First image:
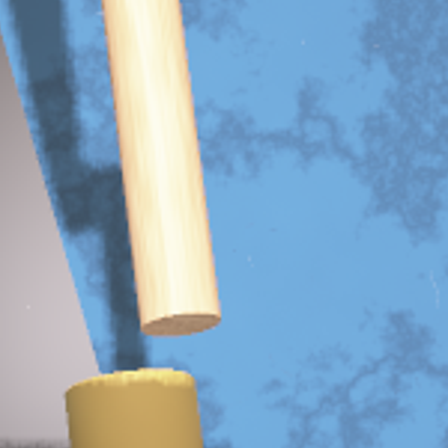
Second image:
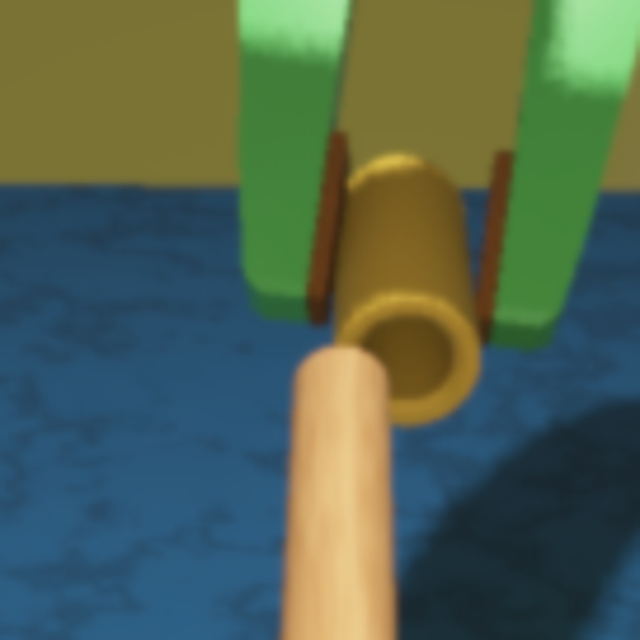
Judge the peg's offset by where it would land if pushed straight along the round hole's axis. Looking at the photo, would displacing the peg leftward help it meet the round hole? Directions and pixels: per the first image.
Yes
